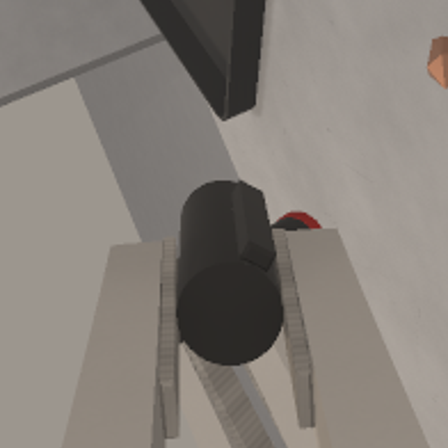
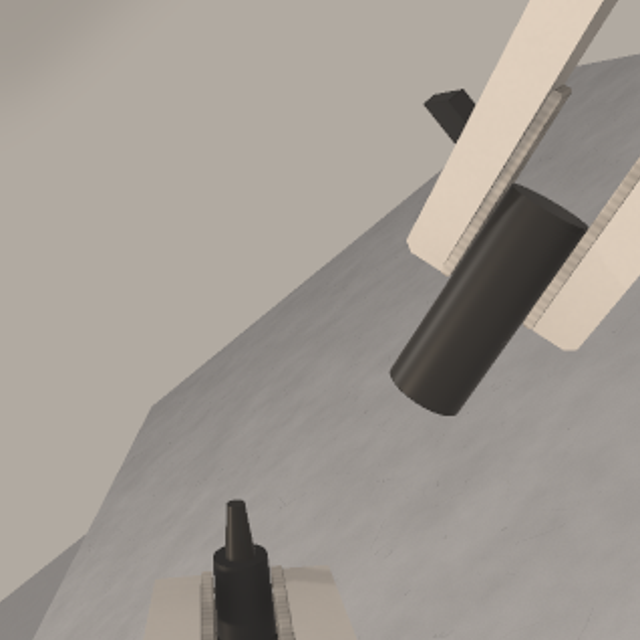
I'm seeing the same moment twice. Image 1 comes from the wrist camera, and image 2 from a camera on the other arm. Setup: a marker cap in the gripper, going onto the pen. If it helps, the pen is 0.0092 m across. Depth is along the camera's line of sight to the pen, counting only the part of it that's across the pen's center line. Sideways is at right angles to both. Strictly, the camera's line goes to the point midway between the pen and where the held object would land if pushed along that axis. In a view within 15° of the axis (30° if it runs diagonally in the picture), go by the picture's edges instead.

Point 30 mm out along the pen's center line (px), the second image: (218, 306)
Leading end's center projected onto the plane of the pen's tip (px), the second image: (425, 448)
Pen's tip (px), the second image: (235, 503)
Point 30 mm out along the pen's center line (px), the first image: (52, 430)
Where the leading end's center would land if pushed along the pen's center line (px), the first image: (254, 199)
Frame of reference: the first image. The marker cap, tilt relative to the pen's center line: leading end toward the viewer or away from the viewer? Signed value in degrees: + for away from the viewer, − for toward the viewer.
+29
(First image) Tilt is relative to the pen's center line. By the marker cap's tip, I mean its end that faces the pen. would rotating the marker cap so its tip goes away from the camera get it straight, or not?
no
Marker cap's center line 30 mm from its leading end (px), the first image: (228, 297)
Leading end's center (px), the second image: (423, 391)
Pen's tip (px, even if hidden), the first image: (164, 343)
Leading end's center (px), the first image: (222, 220)
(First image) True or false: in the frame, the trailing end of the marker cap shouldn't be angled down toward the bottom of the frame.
True
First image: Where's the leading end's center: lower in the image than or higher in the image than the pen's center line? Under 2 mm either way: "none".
Higher
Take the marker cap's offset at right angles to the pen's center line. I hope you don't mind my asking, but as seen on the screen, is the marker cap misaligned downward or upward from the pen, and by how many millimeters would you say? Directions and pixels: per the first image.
Upward, 10.6 mm
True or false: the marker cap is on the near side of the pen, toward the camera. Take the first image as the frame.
True
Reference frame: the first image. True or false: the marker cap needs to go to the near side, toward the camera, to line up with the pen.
False
